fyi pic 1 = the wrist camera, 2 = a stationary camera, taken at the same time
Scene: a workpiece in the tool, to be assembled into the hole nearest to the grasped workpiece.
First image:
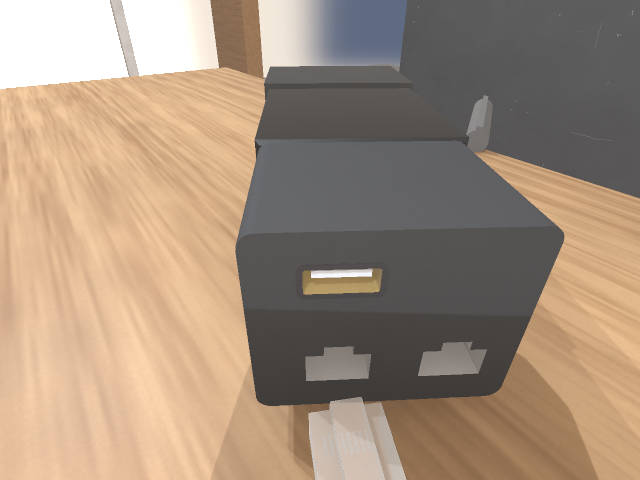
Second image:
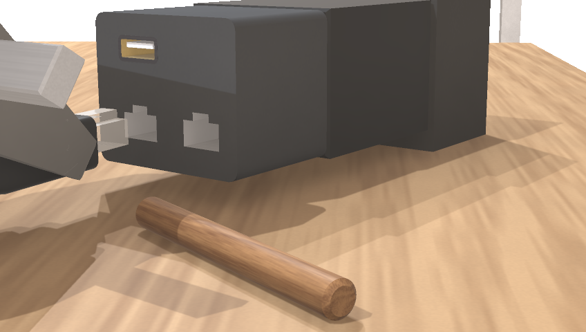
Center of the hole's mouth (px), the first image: x=337, y=367
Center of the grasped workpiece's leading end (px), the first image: x=344, y=418
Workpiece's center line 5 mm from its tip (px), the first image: x=351, y=449
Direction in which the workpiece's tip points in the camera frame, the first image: [-0.16, -0.55, 0.82]
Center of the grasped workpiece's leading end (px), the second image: x=111, y=129
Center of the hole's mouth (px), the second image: x=140, y=126
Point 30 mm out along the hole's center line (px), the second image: x=51, y=144
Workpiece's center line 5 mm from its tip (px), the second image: x=97, y=132
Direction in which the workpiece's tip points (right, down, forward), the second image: [0.51, -0.19, 0.84]
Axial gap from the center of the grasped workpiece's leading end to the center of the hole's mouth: 10 mm
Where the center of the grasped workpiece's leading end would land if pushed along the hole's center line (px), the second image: x=140, y=123
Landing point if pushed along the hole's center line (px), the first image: x=338, y=365
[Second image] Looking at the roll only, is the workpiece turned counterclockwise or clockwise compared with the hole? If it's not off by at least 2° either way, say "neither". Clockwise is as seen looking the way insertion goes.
neither
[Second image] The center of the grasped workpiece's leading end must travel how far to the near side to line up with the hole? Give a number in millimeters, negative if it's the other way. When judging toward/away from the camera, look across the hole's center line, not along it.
0
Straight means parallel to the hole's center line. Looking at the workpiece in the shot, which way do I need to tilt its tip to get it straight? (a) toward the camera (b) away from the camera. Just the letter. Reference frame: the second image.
a
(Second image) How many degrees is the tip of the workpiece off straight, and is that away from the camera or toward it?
6°, away from the camera
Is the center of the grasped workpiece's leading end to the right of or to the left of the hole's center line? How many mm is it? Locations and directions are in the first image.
0 mm
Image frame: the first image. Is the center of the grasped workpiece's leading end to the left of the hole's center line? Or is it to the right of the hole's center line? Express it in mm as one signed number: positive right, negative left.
0
